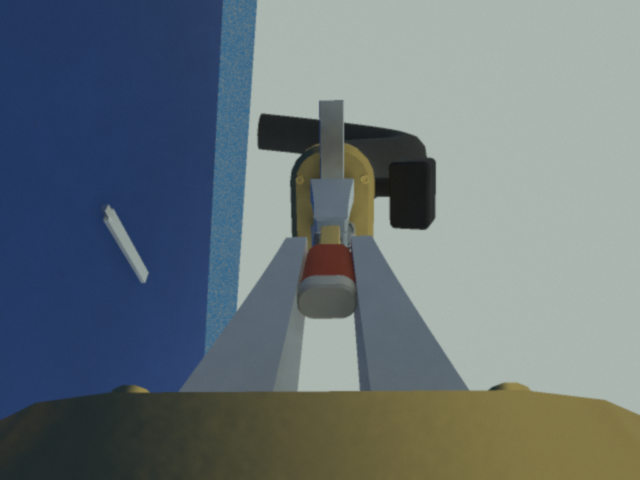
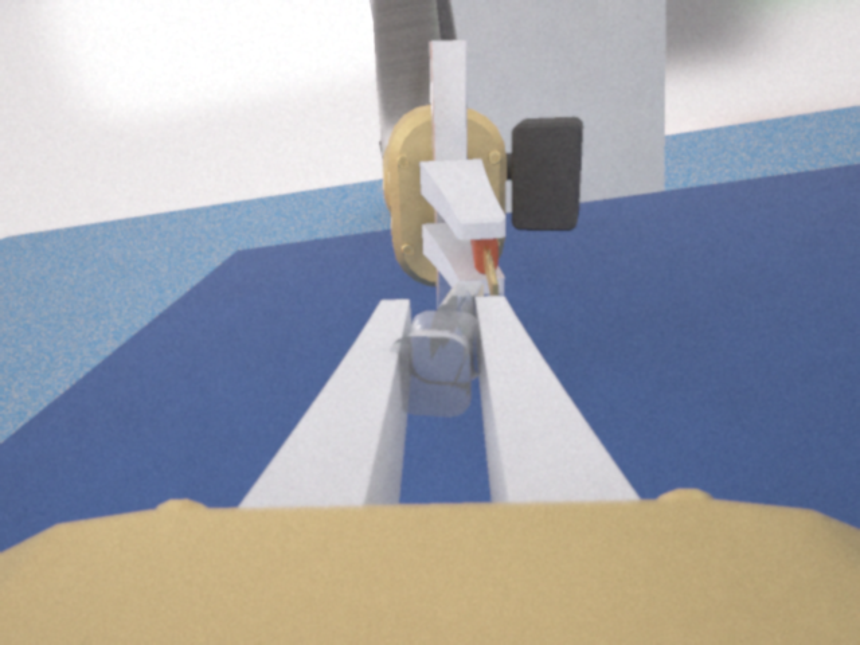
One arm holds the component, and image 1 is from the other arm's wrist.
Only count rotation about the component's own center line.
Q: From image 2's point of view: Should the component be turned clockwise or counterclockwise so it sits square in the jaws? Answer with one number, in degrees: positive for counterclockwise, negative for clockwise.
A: 1
